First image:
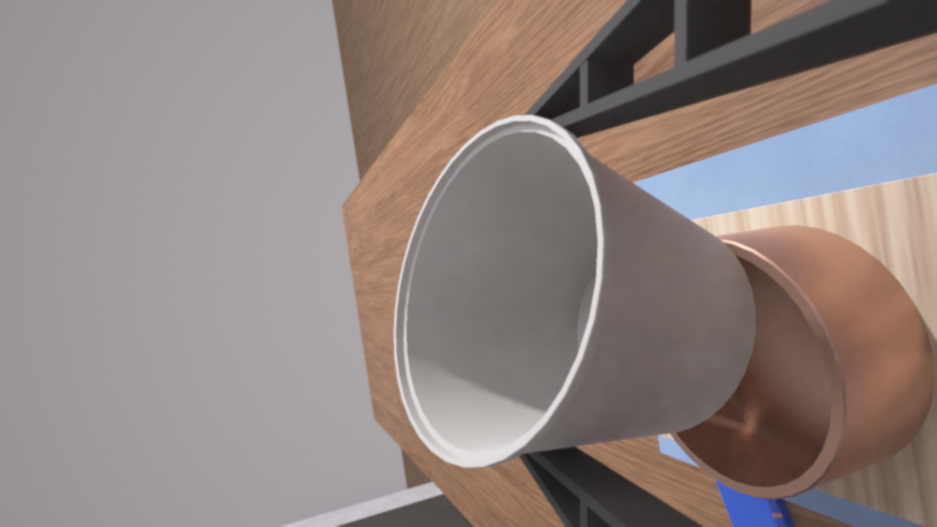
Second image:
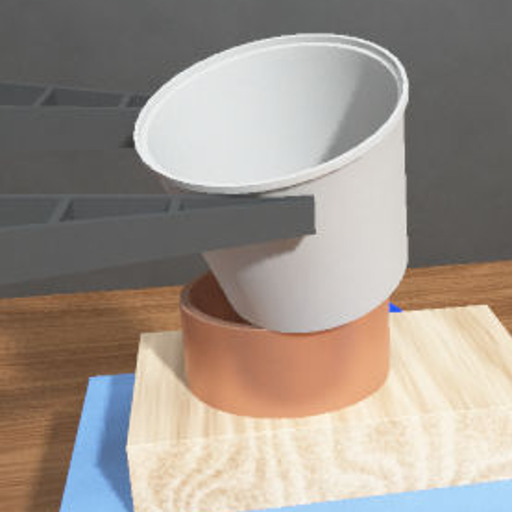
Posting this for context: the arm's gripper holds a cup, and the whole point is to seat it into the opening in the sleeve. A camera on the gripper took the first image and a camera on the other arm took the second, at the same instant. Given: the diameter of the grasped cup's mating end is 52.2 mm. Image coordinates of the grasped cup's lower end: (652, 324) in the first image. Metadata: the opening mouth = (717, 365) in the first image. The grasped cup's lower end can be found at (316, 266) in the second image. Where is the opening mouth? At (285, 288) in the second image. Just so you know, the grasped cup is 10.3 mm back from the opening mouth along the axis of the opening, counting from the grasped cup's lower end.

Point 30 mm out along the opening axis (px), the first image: (613, 393)
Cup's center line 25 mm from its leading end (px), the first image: (579, 307)
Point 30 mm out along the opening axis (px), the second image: (280, 190)
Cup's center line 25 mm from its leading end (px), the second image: (296, 196)
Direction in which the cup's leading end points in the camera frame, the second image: [0.15, 0.73, 0.66]
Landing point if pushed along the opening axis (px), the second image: (317, 300)
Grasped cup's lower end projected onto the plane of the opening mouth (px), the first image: (685, 316)
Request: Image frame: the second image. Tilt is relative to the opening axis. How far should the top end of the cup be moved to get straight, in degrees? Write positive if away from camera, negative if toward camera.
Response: +20°
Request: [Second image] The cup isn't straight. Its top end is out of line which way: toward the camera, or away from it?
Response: toward
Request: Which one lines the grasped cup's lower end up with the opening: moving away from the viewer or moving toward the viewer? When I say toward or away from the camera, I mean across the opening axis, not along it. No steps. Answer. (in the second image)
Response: Away
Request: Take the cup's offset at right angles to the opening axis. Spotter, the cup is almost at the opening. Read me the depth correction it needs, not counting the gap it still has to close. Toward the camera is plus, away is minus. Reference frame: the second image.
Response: -10.8 mm
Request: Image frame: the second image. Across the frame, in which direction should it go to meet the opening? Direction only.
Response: left
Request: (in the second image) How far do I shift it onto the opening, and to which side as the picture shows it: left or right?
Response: 9.2 mm to the left
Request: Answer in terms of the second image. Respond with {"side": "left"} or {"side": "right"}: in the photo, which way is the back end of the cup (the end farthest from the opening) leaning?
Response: {"side": "left"}
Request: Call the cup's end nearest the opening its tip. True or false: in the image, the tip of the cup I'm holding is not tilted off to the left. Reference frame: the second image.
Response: True
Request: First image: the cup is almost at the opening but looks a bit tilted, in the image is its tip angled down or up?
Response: its tip is angled down.
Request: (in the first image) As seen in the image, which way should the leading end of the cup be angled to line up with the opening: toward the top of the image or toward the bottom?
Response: top
